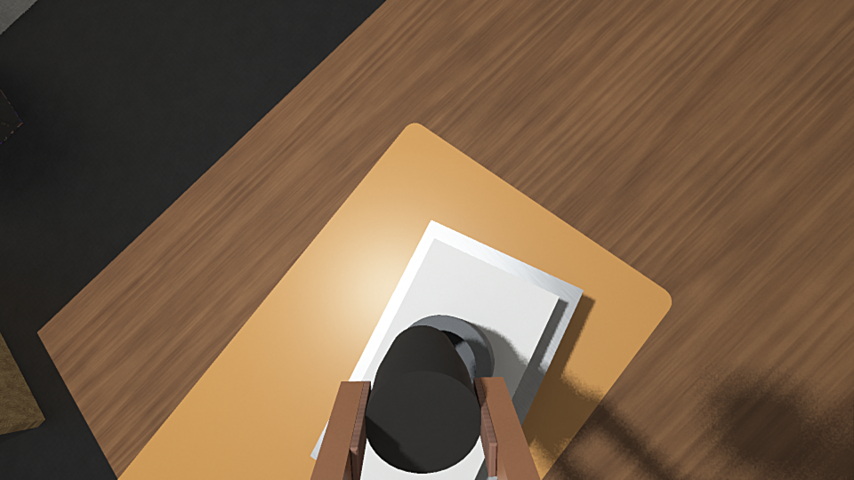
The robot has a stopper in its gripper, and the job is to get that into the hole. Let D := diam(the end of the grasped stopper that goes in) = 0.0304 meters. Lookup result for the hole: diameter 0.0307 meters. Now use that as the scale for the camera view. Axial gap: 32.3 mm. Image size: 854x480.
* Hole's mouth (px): x=440, y=366
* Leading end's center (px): x=421, y=354
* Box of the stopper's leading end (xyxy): [389, 325, 453, 383]
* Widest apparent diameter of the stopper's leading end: 64 px
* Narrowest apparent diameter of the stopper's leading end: 58 px
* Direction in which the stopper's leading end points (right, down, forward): [-0.02, -0.23, 0.97]
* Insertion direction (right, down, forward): [0.18, 0.21, 0.96]
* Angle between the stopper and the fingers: 0°
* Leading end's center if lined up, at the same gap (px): x=426, y=373
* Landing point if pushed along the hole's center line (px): x=436, y=351
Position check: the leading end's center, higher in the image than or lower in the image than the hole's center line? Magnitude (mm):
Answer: 6.2 mm higher
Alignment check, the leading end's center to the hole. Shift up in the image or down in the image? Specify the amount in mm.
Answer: 6.2 mm down
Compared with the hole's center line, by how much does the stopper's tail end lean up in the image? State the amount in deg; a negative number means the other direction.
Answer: -26
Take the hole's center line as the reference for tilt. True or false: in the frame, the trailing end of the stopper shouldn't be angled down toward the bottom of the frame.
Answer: True
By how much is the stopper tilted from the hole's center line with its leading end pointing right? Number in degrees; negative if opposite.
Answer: -11
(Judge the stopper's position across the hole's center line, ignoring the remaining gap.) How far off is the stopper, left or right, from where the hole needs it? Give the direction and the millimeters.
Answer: 1.8 mm left
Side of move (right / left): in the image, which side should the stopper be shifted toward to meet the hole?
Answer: Right
